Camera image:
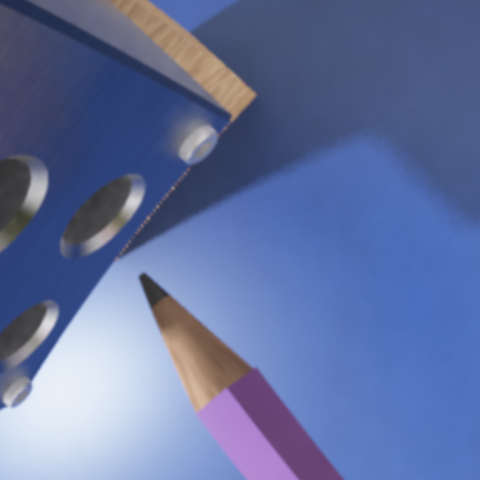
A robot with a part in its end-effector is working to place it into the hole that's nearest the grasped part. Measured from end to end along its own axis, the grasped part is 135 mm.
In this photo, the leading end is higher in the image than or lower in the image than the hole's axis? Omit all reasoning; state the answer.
lower

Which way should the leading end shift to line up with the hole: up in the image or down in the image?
up

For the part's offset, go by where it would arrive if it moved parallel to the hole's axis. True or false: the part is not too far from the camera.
False

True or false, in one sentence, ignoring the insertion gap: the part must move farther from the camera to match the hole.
False, it must not move farther from the camera.

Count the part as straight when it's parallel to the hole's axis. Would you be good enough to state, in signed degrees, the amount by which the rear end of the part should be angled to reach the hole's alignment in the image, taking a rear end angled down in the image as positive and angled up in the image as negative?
-8°

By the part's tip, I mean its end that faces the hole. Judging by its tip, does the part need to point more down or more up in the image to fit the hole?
down

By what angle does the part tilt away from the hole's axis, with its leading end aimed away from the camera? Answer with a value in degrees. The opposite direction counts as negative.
-1

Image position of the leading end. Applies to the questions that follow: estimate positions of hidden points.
[141, 274]

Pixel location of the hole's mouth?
[103, 217]

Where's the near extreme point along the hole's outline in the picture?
[90, 202]

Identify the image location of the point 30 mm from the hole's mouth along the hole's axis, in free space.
[263, 384]

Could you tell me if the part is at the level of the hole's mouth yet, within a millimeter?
no

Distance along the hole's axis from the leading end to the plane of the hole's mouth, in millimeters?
9.1 mm

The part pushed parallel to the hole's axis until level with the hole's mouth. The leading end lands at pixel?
[97, 227]

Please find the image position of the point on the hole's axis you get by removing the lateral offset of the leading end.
[147, 265]
